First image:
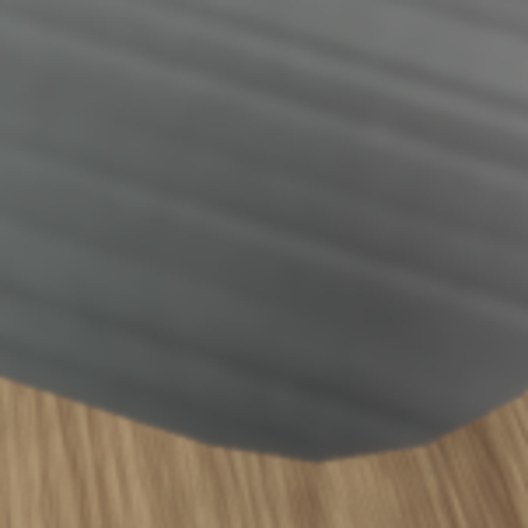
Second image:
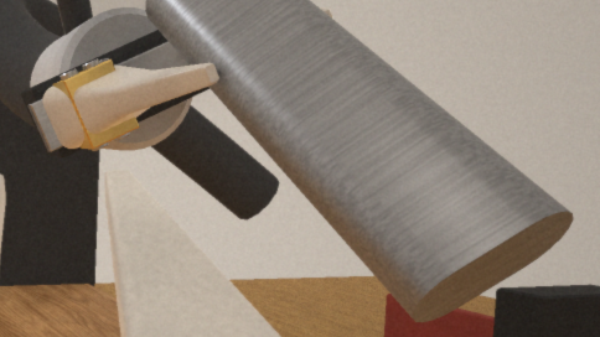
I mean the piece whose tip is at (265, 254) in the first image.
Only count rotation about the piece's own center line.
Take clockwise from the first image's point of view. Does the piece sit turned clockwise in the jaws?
Yes
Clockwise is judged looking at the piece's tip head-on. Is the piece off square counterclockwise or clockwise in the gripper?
Counterclockwise
